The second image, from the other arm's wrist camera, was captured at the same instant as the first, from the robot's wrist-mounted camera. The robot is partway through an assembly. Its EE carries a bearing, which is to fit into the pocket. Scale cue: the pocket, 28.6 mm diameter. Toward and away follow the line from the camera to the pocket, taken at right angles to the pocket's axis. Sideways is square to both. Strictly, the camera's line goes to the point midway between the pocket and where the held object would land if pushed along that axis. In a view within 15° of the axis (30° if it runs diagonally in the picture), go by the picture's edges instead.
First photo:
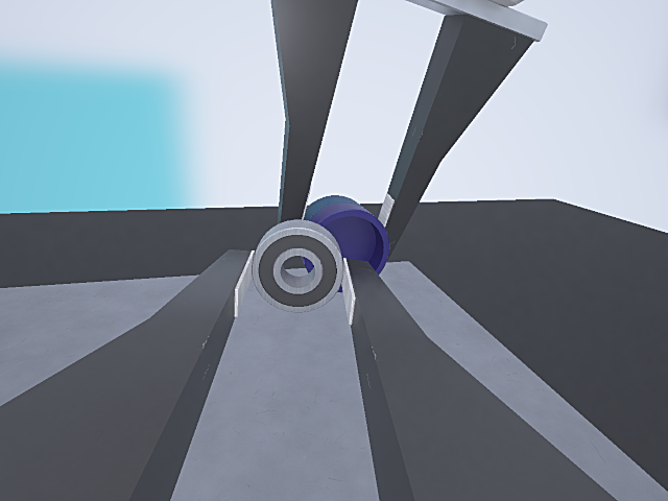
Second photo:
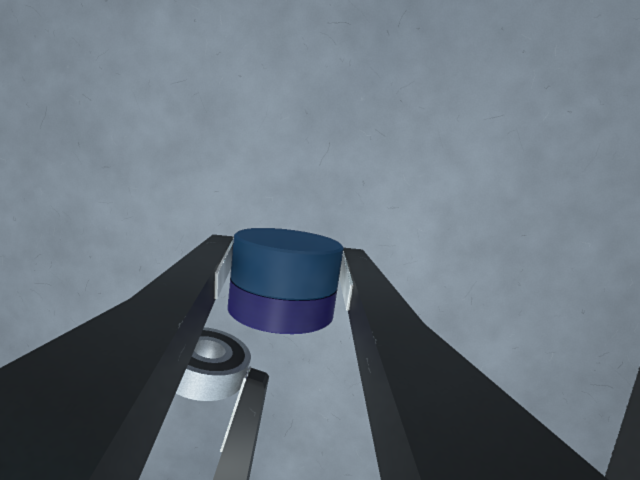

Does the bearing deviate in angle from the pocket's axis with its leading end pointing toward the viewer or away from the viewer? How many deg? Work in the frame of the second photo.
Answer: 2° toward
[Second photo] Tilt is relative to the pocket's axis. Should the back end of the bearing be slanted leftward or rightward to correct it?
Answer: It should be slanted rightward.
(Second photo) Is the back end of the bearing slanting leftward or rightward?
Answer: It slants leftward.
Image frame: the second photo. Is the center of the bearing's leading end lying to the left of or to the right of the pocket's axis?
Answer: left
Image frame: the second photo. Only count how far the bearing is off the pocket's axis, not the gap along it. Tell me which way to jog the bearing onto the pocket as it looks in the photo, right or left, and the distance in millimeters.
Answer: Right, 22 millimeters
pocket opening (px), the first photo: (348, 252)
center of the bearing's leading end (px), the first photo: (298, 261)
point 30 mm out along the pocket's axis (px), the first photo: (374, 287)
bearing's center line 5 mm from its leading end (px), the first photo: (298, 267)
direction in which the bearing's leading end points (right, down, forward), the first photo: [-0.05, -0.33, 0.94]
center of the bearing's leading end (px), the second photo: (209, 348)
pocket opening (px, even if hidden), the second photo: (281, 311)
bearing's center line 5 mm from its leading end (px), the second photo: (205, 362)
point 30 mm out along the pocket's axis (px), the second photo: (271, 394)
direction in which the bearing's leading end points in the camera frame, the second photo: [0.32, -0.93, -0.18]
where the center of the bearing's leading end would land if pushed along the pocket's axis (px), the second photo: (212, 304)
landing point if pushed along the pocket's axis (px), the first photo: (292, 245)
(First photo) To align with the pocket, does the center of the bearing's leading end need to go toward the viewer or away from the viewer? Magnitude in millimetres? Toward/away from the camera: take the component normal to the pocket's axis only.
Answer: 14 mm away
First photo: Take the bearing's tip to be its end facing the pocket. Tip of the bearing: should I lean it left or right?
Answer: Left.
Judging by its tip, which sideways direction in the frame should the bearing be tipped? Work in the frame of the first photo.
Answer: Left
